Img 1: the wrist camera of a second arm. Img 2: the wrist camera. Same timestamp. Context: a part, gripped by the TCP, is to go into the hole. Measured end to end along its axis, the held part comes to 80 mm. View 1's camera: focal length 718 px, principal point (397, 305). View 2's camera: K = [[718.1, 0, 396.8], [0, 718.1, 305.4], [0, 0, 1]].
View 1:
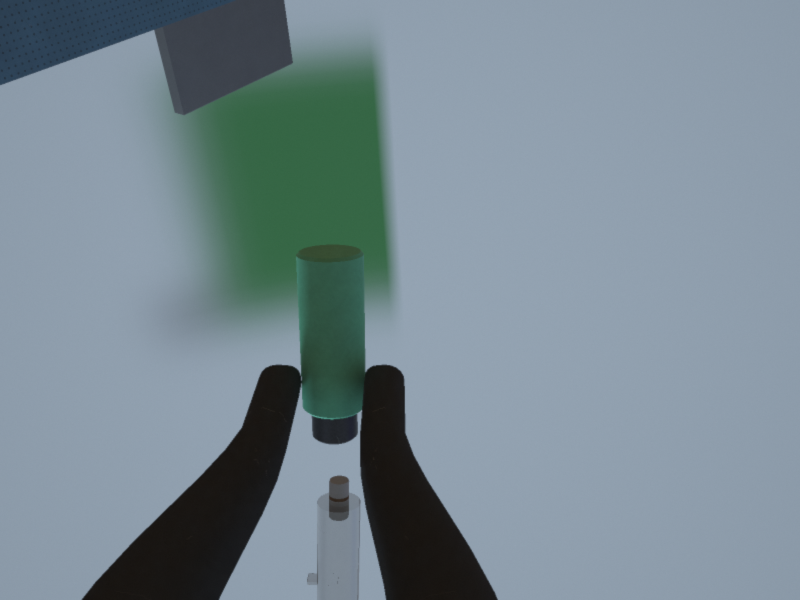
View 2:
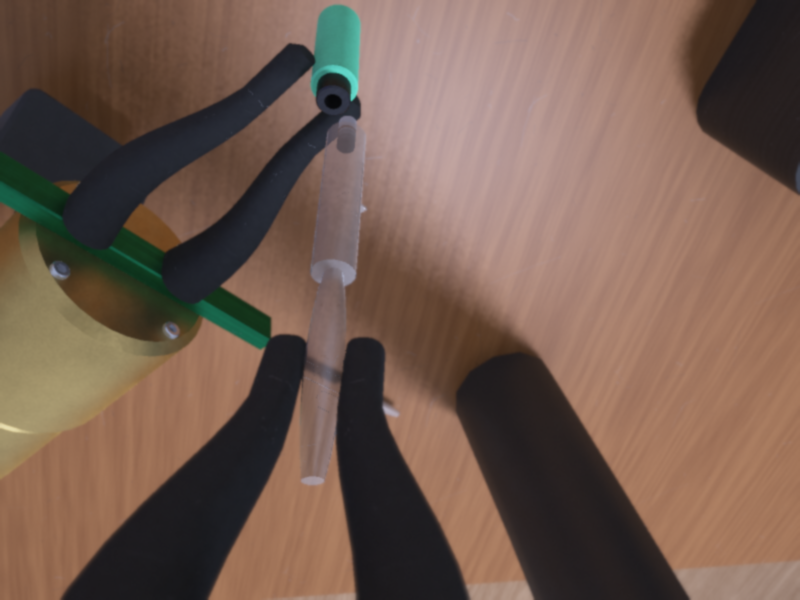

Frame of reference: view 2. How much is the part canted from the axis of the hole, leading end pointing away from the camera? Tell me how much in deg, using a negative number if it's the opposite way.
-4
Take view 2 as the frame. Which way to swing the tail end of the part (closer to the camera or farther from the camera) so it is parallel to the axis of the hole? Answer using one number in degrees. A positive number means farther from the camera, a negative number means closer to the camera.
-4
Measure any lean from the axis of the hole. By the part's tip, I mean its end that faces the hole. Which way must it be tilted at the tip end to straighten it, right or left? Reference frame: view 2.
left
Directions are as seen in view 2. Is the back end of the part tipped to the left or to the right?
left
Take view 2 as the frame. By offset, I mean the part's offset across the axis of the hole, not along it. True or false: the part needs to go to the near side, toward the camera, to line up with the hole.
False
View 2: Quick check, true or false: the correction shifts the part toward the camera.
False
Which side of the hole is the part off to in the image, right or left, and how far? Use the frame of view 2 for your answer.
Right, 3.6 mm
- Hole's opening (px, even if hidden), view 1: (335, 434)
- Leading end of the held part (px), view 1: (339, 479)
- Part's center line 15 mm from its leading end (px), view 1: (338, 550)
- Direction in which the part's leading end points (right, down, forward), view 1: [0.03, -0.97, -0.23]
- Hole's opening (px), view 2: (333, 101)
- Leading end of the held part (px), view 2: (348, 122)
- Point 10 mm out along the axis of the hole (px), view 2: (331, 129)
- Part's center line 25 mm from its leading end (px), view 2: (339, 209)
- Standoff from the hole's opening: 12.3 mm
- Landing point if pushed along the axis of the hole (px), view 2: (349, 88)
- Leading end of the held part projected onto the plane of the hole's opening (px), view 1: (337, 421)
